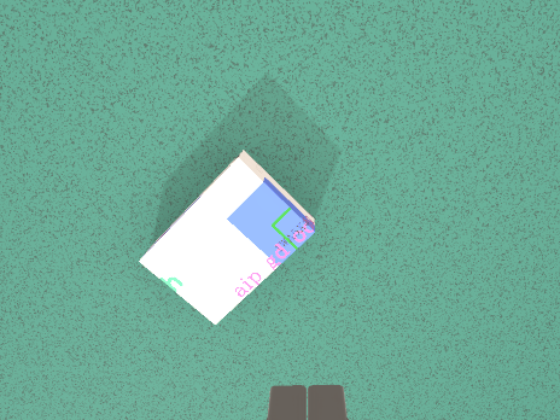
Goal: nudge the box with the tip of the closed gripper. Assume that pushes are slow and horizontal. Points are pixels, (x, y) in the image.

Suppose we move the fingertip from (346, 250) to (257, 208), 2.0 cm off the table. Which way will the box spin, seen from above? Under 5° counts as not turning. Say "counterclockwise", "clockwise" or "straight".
counterclockwise

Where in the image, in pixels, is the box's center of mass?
(229, 239)

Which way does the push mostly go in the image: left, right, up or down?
left
